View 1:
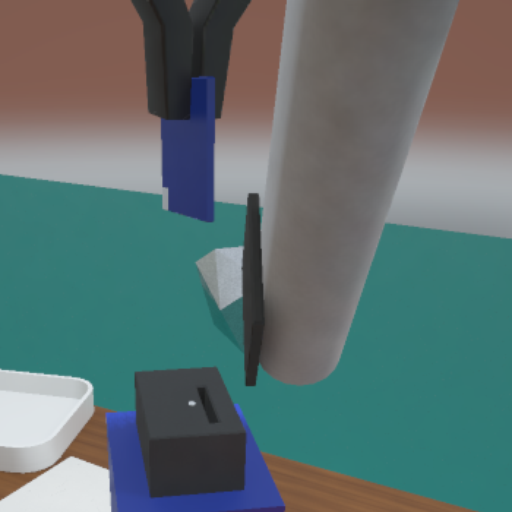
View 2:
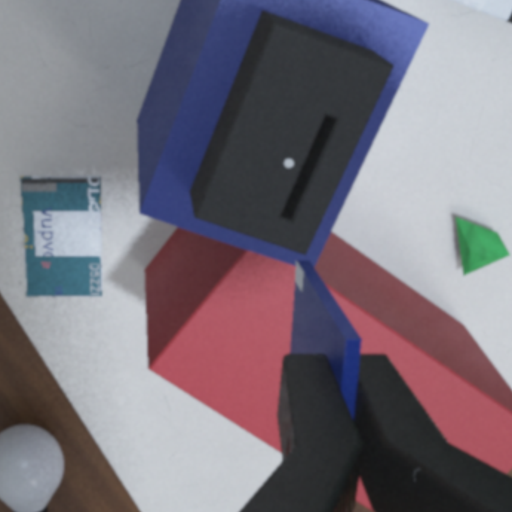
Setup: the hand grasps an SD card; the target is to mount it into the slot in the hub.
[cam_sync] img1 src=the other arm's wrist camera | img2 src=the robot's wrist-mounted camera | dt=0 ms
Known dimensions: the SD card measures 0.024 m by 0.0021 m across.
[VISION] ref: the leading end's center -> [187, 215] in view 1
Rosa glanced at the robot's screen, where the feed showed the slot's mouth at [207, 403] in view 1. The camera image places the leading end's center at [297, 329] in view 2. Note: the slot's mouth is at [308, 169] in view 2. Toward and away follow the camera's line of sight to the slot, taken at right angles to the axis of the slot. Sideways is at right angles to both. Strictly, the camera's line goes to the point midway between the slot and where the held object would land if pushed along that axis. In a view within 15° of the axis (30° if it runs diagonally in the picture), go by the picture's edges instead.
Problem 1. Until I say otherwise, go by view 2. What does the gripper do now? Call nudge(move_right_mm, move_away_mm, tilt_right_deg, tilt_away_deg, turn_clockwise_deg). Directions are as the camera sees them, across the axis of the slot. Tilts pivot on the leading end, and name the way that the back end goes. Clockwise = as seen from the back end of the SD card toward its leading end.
nudge(14.6, -2.9, -3, 3, 19)
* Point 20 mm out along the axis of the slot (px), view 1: [207, 340]
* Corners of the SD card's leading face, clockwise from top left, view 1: [162, 209], [169, 208], [214, 221], [206, 222]
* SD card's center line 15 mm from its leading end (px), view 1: [186, 152]
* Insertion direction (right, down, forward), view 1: [0.00, 0.90, 0.44]
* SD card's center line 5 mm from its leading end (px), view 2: [303, 341]
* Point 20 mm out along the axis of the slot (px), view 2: [326, 198]
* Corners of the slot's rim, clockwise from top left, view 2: [326, 115], [337, 119], [291, 221], [280, 217]
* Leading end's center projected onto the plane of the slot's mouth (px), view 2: [253, 209]
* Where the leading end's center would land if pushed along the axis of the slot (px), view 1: [187, 424]
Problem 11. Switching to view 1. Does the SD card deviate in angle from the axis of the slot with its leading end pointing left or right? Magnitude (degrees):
0°
